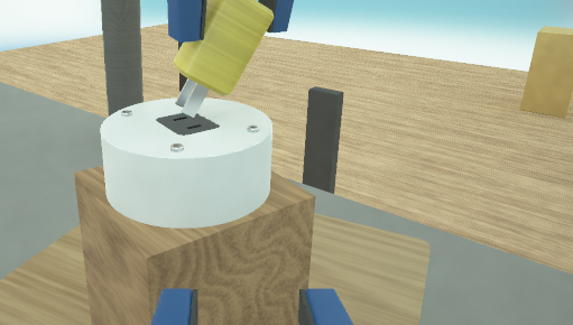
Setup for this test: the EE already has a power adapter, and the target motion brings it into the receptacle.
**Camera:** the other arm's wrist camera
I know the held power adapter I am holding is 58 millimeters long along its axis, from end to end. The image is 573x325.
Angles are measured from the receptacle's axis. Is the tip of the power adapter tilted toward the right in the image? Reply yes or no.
no

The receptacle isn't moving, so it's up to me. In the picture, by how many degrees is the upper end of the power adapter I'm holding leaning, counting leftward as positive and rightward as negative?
-30°

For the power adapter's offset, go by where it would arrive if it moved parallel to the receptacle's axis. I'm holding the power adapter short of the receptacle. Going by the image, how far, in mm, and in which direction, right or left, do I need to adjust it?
1 mm, right

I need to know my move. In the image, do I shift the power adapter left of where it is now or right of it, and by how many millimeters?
Right of it, 1 mm

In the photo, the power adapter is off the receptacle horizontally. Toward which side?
The left side

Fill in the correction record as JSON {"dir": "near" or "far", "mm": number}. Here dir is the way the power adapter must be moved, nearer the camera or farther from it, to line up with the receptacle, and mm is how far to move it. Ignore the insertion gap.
{"dir": "near", "mm": 3}

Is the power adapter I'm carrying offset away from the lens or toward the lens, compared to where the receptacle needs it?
It's offset away from the lens.

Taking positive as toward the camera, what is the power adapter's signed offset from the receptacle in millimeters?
-3 mm

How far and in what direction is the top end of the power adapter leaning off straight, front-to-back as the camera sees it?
7° away from the camera

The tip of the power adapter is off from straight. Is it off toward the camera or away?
toward
